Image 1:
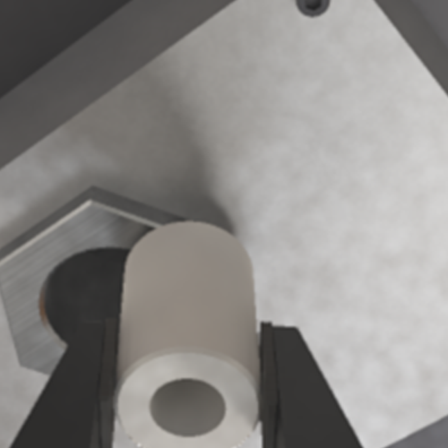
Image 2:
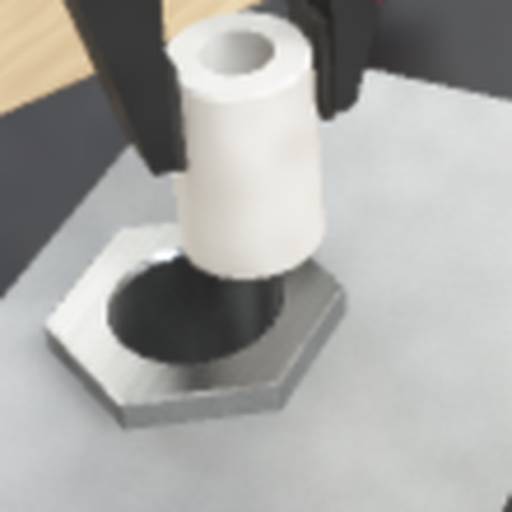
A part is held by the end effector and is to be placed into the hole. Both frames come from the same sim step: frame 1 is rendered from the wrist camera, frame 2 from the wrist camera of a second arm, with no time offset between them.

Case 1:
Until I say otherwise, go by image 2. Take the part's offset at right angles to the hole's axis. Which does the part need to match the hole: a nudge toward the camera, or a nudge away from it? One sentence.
It needs a nudge toward the camera.
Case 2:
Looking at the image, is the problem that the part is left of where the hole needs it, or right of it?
It's right of it.
